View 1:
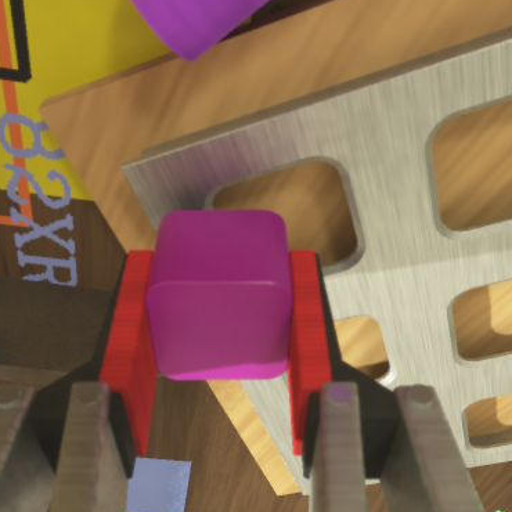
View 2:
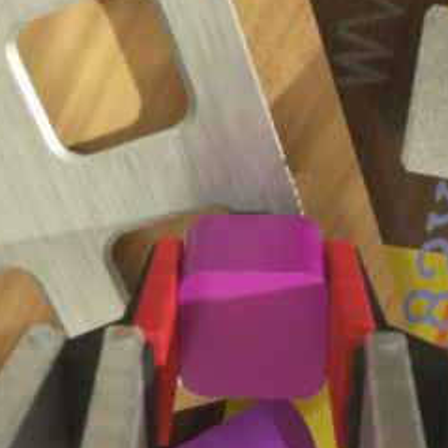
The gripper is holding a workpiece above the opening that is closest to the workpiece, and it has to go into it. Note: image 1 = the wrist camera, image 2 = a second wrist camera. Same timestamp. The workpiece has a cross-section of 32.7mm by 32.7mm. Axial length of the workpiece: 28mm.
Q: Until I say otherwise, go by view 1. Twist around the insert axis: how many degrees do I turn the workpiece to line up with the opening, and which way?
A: 19.1°, counterclockwise

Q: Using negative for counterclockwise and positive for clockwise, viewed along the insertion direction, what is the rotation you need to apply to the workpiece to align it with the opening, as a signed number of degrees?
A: -19.1°

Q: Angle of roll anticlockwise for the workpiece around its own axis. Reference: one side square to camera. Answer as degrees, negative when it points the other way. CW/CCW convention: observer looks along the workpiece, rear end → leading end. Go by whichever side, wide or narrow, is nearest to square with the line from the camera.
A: +3.6

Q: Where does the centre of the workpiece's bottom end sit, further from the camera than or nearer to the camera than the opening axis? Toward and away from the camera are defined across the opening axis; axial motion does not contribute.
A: further

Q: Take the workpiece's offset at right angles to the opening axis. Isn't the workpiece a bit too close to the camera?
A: No

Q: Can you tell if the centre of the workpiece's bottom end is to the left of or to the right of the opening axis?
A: left

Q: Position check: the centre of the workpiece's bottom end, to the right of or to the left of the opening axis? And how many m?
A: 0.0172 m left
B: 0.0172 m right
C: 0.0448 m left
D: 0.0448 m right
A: A
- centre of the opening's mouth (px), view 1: [287, 230]
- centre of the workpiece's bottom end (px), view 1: [224, 260]
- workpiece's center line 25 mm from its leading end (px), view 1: [221, 326]
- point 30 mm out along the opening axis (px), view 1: [294, 306]
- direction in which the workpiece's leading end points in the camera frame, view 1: [0.00, -0.68, 0.73]
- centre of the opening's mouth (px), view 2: [188, 279]
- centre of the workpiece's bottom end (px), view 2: [253, 273]
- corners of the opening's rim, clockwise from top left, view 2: [102, 242], [228, 203], [271, 316], [151, 348]
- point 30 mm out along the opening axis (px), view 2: [177, 347]
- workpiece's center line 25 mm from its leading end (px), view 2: [252, 330]
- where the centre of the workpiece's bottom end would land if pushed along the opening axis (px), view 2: [253, 261]
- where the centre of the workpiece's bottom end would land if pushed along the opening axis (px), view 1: [224, 247]
